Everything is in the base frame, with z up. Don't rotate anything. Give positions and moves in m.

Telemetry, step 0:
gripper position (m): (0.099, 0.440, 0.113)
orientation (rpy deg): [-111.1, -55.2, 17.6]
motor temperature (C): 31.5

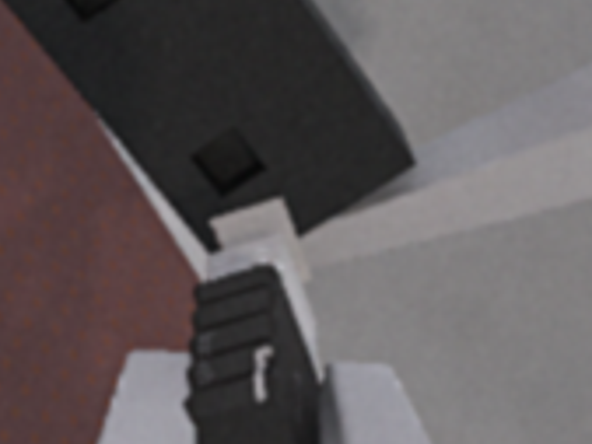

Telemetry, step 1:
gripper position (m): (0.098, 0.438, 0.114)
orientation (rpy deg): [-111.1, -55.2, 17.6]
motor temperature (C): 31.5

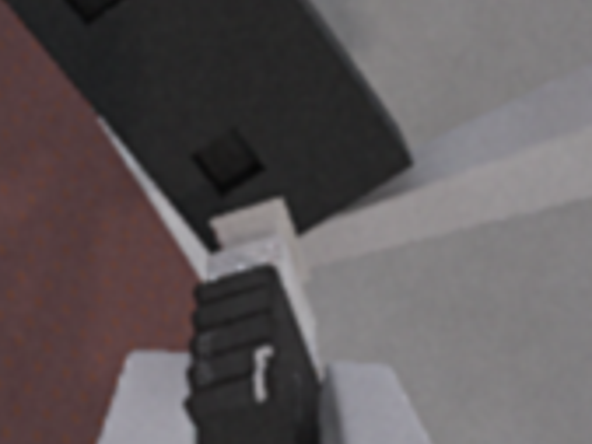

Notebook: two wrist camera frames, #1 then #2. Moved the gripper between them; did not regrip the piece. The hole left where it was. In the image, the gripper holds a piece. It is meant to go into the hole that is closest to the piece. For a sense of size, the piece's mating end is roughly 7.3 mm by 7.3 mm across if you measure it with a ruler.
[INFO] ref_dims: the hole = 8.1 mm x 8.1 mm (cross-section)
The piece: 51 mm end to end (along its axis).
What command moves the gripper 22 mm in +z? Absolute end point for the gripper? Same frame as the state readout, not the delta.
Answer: (0.098, 0.438, 0.136)
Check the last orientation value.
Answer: [-111.1, -55.2, 17.6]
